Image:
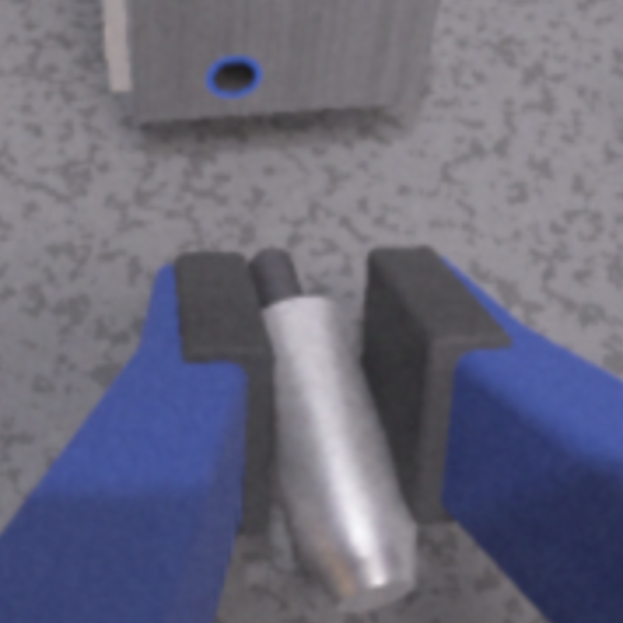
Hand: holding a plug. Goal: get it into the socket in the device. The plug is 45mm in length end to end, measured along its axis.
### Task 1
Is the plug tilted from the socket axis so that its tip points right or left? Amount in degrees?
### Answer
Left, 5.4 deg
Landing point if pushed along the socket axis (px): (232, 89)
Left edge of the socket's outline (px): (212, 81)

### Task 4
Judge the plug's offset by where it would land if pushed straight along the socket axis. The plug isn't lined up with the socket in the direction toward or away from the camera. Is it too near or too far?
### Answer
Too far

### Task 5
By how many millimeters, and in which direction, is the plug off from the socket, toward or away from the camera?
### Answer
2.4 mm away from the camera
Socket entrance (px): (234, 77)
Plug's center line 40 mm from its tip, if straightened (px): (325, 562)

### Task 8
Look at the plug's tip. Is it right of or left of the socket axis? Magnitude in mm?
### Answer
Left, 0.6 mm
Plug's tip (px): (267, 257)
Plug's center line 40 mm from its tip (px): (362, 554)
